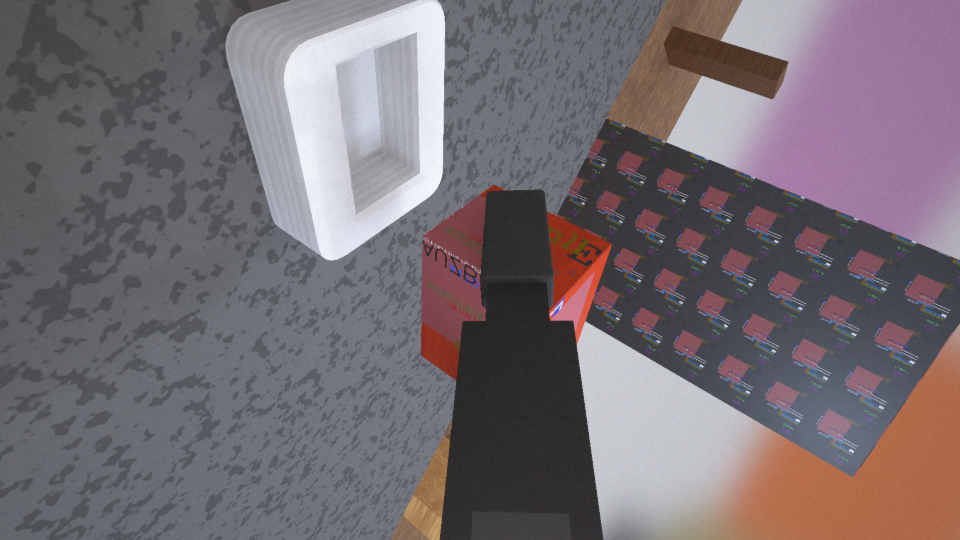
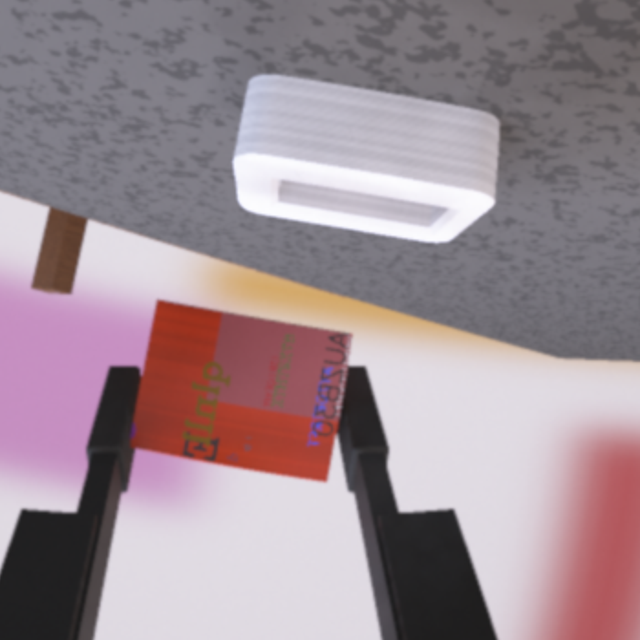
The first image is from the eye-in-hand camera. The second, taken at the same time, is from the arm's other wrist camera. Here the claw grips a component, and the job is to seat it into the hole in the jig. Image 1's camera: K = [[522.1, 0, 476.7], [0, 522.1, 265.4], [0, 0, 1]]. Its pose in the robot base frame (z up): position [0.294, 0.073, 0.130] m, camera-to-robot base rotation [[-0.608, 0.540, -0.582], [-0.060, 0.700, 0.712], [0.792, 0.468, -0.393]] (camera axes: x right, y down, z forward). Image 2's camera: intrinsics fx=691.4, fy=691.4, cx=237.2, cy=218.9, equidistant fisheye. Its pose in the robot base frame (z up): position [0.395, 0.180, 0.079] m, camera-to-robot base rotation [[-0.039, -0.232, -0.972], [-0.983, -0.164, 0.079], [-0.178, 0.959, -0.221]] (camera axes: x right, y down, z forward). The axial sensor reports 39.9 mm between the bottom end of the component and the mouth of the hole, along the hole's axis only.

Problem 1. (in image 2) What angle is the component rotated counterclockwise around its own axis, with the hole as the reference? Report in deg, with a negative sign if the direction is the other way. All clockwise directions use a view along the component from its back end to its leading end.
-2

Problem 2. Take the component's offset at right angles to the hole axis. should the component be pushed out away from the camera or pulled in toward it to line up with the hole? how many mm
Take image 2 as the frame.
pushed out away from the camera, 16 mm

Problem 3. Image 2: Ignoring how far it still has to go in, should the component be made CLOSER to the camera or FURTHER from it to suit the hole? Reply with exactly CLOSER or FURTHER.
FURTHER

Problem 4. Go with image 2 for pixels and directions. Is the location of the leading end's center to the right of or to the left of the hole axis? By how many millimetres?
left, 25 mm
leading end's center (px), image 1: (455, 273)
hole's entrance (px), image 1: (389, 130)
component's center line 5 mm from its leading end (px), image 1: (468, 281)
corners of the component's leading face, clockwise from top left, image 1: (421, 235), (493, 184), (478, 301), (420, 355)
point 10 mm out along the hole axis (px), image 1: (413, 142)
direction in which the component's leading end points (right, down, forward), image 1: [-0.79, -0.47, 0.39]
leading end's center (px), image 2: (253, 321)
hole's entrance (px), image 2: (359, 209)
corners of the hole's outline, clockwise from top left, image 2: (278, 180), (453, 210), (428, 233), (276, 208)
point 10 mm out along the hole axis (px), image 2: (355, 241)
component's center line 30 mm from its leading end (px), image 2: (233, 431)
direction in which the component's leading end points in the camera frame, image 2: [0.18, -0.96, 0.22]
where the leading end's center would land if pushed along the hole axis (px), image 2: (278, 181)
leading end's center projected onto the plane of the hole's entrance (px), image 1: (361, 216)
